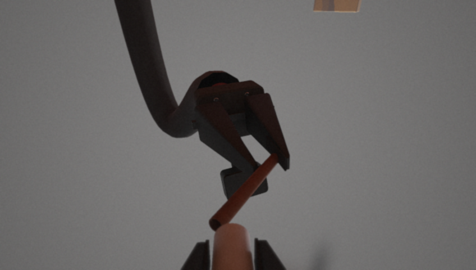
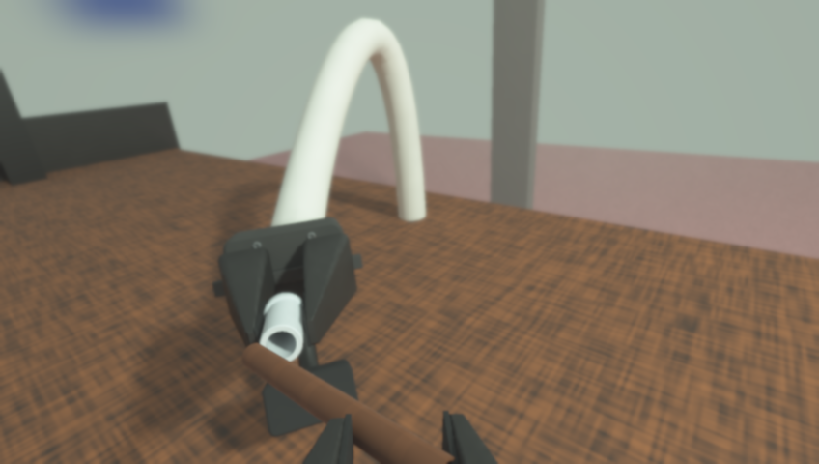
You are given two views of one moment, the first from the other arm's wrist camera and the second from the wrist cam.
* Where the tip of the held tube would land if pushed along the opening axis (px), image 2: [257, 341]
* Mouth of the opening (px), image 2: [281, 344]
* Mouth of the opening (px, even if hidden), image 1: [231, 237]
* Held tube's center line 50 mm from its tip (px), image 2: [341, 412]
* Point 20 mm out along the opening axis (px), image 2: [277, 370]
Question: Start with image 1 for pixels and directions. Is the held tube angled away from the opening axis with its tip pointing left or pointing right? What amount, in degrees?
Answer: Left, 30.5 degrees
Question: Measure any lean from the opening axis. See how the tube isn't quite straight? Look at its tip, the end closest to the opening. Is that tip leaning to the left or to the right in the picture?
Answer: Left
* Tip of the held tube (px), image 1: [215, 225]
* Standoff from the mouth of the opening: 1.22 cm
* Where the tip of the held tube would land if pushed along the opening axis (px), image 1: [214, 244]
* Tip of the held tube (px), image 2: [253, 355]
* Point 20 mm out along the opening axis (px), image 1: [231, 208]
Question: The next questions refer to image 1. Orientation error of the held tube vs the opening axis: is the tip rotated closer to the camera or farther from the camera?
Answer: Farther
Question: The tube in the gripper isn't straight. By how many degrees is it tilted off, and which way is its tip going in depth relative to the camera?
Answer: 3.9°, tip away from the camera
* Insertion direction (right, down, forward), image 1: [0.03, 0.30, -0.95]
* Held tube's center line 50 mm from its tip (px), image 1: [257, 177]
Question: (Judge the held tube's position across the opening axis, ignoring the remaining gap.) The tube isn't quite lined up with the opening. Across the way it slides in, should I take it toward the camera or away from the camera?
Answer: toward
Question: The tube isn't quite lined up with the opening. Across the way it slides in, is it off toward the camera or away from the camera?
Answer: away
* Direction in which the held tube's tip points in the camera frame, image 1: [-0.48, 0.30, -0.82]
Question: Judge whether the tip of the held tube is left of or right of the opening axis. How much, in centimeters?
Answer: Left, 0.75 cm
